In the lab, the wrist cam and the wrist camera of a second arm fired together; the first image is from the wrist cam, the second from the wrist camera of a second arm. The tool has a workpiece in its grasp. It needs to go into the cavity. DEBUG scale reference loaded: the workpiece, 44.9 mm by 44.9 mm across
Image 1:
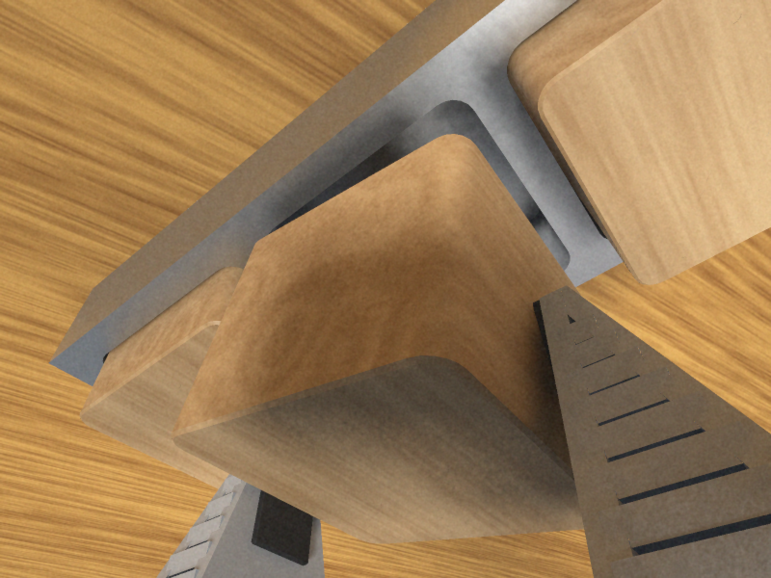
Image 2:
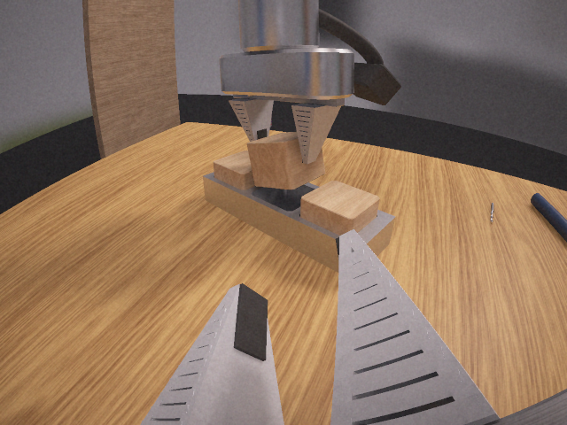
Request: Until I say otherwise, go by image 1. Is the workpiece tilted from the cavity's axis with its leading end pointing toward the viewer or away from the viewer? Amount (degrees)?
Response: 7° toward
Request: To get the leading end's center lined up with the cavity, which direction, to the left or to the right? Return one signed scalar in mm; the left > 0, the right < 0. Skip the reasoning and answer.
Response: -1.5
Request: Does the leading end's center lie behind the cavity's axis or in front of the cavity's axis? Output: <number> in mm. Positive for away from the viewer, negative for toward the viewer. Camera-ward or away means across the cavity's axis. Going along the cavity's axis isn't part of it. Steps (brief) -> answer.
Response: Image 1: leading end at (419, 278), cavity at (423, 253)
Image 2: leading end at (290, 179), cavity at (287, 193)
Let g be the gap along the axis, d the offset away from image 1's camera, and s the offset to the right in image 1
s ≈ -1.5 mm
In image 1 it looks 4.4 mm out along the axis: 0.6 g + 0.8 d + 0.01 s = 4.4
In image 2 it looks 11.4 mm out along the axis: 0.89 g - 0.17 d - 0.42 s = 11.4
Solving: g = 11.5 mm, d = -3.1 mm
So: -3.1
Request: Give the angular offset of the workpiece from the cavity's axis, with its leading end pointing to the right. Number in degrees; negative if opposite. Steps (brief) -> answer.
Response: Leading end at (419, 278)
30 mm back along its center line: (399, 433)
If it were straight, that would be at (443, 418)
The difference has a component of 47.0 px to the left
At about 7.23 px/mm, that's 47.0 / 7.23 = 6.5 mm
Its rear end leans asin(6.5 / 30) = 13° that way, so its leading end points to the right
So: 13
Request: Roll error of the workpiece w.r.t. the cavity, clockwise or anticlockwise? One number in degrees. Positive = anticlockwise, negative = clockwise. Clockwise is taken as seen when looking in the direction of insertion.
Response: 0
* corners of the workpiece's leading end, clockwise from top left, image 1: (250, 246), (460, 126), (589, 310), (396, 369)
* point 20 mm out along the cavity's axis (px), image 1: (436, 322)
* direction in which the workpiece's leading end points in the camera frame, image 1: [0.14, -0.74, 0.65]
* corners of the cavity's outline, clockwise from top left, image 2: (248, 193), (285, 177), (325, 192), (290, 212)
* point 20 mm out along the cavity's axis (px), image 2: (287, 171)
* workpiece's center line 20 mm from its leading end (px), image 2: (286, 156)
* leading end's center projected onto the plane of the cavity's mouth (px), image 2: (289, 191)
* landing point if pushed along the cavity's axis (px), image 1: (413, 242)
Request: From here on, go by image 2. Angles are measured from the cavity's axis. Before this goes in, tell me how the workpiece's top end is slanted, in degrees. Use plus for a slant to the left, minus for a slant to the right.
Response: +11°
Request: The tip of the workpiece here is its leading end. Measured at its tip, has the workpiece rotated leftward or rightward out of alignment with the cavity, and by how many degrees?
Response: Rightward, 11°
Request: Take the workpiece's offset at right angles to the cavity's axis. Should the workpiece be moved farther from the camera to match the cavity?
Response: No
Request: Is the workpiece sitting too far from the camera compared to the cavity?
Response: Yes
